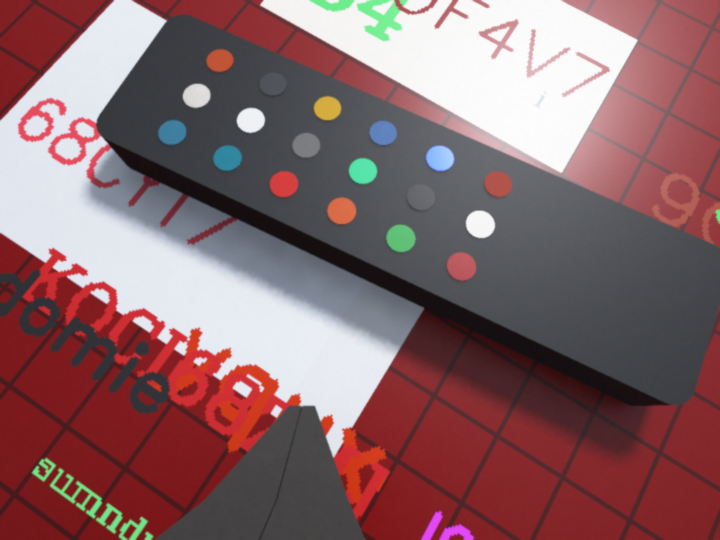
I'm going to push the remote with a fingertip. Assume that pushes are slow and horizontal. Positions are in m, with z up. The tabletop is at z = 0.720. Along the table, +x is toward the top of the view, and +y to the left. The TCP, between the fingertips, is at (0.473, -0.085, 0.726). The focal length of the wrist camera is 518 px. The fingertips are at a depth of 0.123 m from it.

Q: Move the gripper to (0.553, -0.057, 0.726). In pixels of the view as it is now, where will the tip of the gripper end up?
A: (209, 136)

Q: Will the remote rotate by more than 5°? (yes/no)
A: yes
